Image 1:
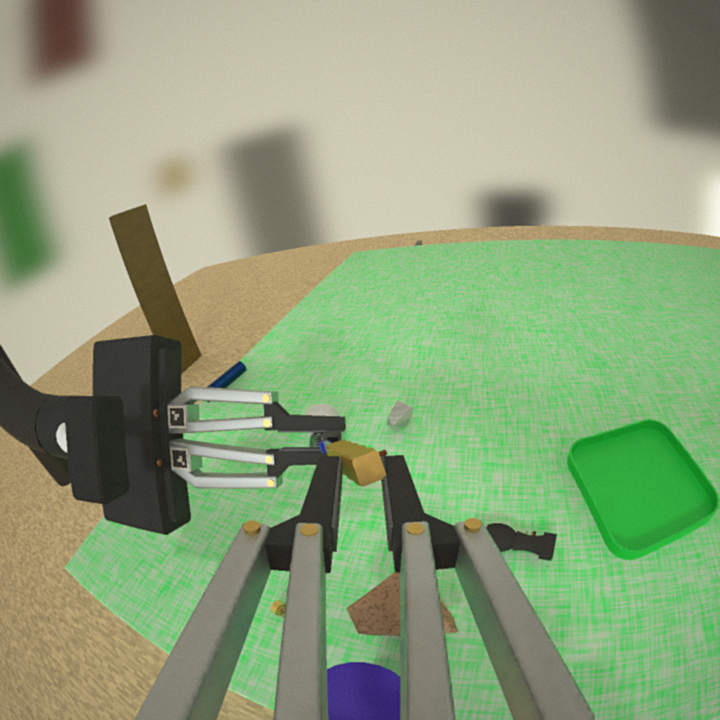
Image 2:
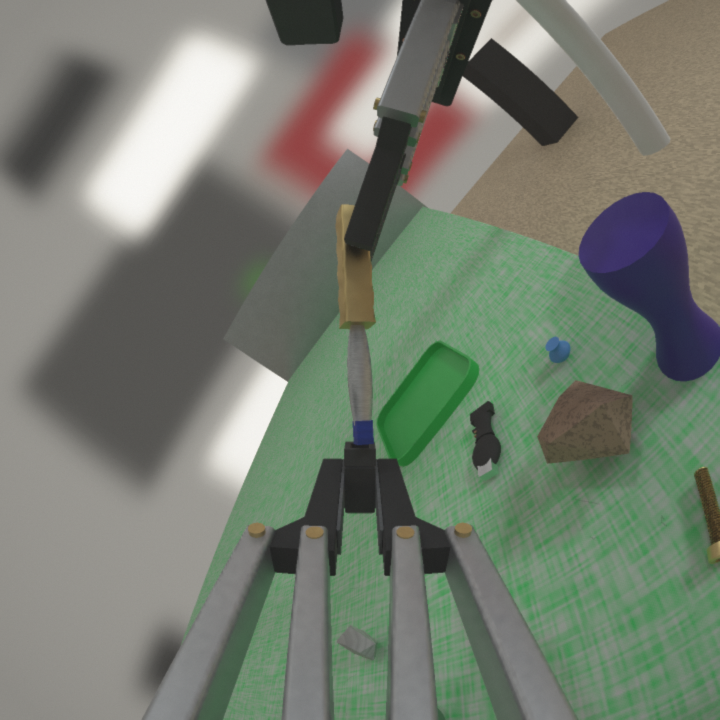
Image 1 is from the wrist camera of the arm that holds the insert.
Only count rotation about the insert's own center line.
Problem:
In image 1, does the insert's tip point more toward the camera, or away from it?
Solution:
Away
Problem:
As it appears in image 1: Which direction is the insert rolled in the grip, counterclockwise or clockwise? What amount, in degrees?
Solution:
Counterclockwise, 18 degrees
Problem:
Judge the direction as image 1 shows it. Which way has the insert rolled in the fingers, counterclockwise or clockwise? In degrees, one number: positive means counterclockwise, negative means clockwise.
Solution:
18
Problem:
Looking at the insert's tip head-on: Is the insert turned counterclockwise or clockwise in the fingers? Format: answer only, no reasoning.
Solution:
Clockwise
